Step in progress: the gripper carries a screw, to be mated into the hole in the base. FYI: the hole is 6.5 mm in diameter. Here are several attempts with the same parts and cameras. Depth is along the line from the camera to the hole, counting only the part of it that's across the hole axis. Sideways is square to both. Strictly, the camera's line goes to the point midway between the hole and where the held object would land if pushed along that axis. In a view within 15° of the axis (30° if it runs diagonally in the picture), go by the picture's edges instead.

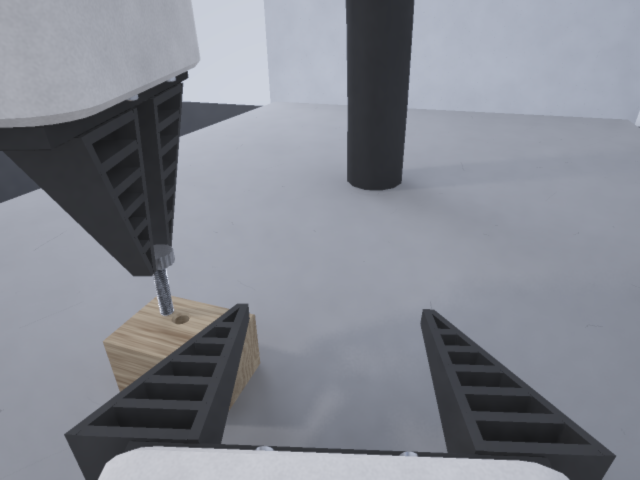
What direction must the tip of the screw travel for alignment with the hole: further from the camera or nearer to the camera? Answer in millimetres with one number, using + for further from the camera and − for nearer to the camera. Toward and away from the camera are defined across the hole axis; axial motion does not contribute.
-6.8

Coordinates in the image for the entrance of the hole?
(181, 318)

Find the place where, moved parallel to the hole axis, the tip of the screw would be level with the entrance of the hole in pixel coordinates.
(167, 312)

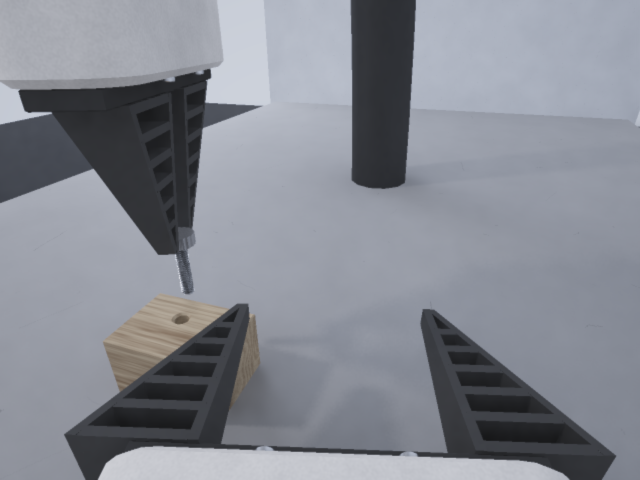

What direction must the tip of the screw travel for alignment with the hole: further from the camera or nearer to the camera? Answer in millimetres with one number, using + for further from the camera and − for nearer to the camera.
-16.7

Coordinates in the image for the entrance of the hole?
(181, 318)

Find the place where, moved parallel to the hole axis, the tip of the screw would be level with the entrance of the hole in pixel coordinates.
(189, 295)

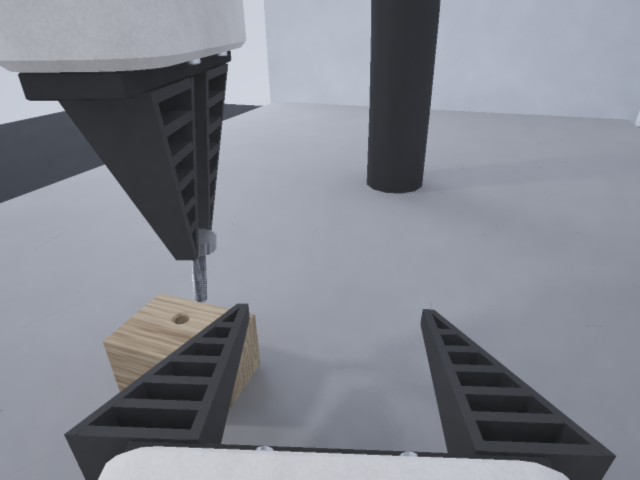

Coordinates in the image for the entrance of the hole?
(181, 318)

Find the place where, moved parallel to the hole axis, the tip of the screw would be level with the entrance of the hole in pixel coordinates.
(203, 316)

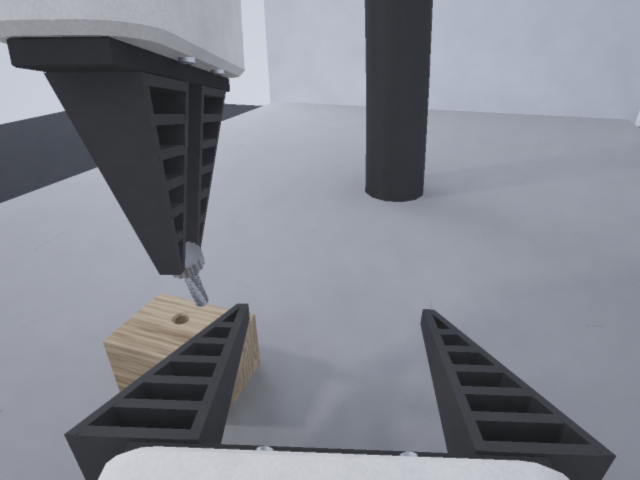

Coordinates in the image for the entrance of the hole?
(181, 318)

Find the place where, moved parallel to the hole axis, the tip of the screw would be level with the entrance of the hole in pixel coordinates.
(204, 317)

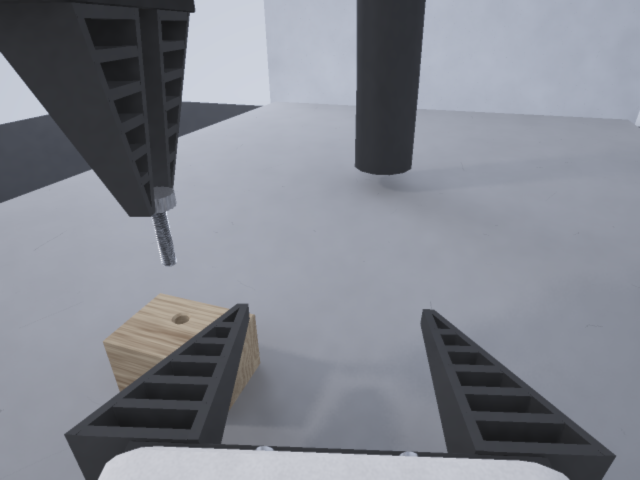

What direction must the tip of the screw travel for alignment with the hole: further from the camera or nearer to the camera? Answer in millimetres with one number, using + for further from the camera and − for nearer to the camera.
0.0

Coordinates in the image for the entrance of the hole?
(181, 318)

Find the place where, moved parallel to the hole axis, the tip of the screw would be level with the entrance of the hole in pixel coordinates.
(181, 318)

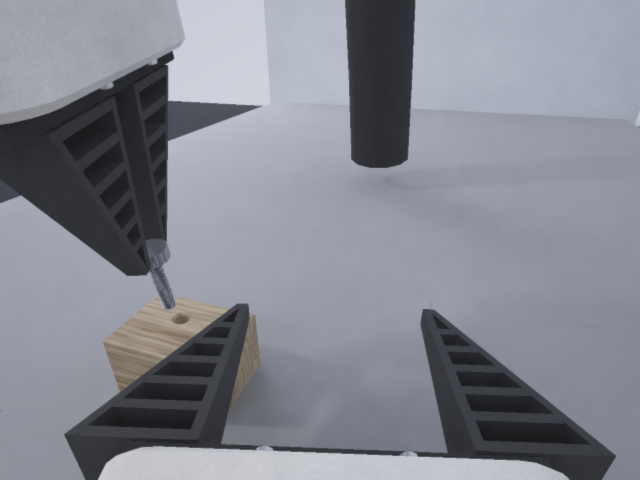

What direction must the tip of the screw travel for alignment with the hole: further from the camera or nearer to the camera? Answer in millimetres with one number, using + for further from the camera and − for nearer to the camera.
-2.9

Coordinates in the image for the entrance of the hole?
(181, 318)

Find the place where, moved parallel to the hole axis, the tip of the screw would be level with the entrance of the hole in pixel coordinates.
(171, 316)

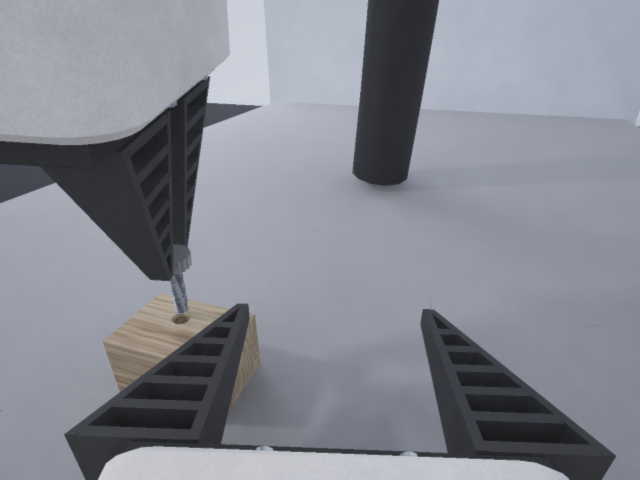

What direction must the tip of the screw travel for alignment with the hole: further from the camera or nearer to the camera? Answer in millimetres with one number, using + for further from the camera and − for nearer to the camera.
-2.0

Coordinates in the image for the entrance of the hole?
(181, 318)

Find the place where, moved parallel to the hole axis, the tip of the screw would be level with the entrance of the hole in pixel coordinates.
(183, 315)

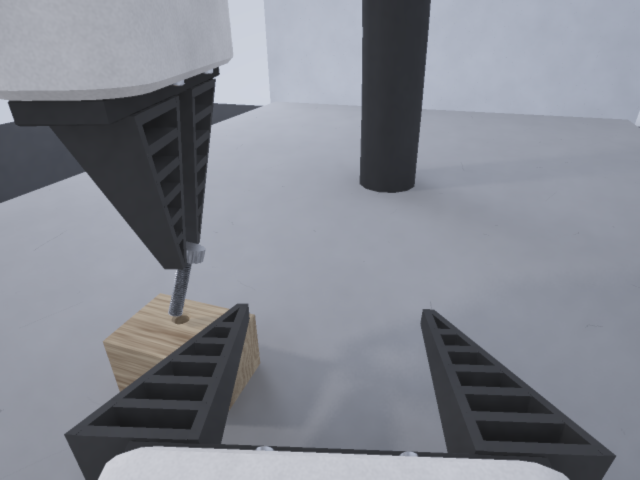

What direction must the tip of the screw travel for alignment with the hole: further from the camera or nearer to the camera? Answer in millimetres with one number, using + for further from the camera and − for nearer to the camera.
2.7

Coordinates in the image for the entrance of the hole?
(181, 318)

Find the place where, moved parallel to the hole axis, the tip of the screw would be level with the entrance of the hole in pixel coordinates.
(177, 323)
